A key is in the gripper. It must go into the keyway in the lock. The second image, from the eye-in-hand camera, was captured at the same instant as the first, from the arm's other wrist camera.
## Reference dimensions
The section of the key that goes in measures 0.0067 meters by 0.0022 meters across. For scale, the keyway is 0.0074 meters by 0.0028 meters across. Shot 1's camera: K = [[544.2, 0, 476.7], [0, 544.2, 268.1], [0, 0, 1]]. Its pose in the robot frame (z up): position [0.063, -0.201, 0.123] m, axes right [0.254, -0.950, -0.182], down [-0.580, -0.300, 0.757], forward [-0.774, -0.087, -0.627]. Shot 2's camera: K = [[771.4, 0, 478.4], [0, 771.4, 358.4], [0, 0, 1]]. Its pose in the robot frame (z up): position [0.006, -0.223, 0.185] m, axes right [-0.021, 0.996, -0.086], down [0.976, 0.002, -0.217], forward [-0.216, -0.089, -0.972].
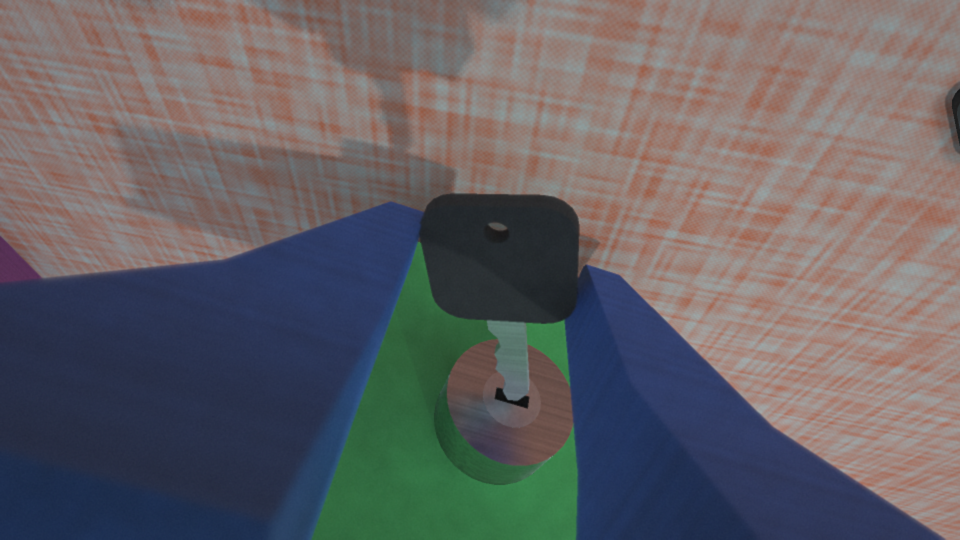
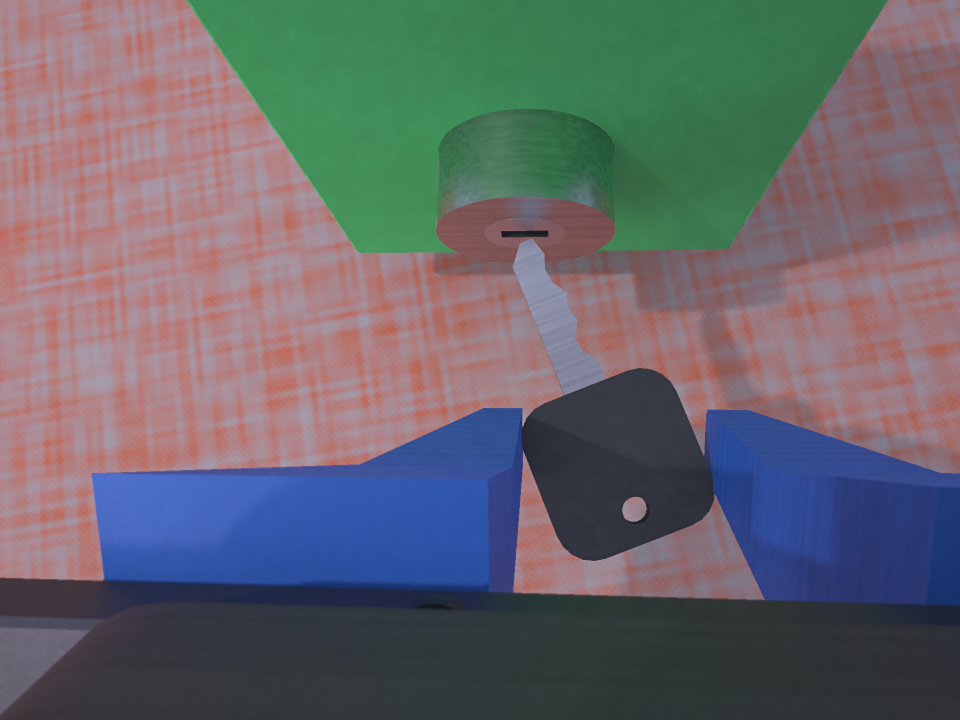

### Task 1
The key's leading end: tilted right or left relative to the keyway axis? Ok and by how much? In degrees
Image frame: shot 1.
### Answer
20 degrees right

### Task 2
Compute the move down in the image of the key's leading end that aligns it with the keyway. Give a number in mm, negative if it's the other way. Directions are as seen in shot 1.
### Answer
-0.2

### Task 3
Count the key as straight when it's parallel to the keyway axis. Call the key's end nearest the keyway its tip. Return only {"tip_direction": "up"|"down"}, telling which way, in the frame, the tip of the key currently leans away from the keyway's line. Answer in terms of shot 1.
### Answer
{"tip_direction": "down"}

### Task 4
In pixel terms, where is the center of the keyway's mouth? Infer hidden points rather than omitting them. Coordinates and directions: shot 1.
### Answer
[512, 397]

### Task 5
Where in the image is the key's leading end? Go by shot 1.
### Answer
[513, 395]

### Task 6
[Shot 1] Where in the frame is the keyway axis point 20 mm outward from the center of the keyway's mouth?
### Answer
[545, 354]

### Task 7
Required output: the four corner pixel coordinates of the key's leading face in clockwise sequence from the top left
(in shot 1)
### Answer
[509, 391], [518, 391], [517, 400], [507, 399]

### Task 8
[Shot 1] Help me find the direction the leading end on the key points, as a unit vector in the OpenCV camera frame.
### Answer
[0.10, 0.74, 0.66]

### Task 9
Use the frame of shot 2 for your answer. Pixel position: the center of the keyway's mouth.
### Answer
[524, 233]

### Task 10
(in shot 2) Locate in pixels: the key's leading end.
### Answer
[526, 242]

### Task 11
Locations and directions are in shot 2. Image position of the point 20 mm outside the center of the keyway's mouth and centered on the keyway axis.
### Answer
[523, 357]

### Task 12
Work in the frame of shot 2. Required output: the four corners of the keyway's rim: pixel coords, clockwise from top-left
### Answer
[500, 230], [548, 230], [548, 236], [501, 237]

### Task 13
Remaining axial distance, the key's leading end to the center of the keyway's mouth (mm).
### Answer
1.5 mm

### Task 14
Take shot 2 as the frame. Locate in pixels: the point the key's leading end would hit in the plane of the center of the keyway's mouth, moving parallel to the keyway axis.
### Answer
[526, 233]

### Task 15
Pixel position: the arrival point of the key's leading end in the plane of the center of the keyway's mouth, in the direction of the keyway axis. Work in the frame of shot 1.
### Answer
[511, 398]
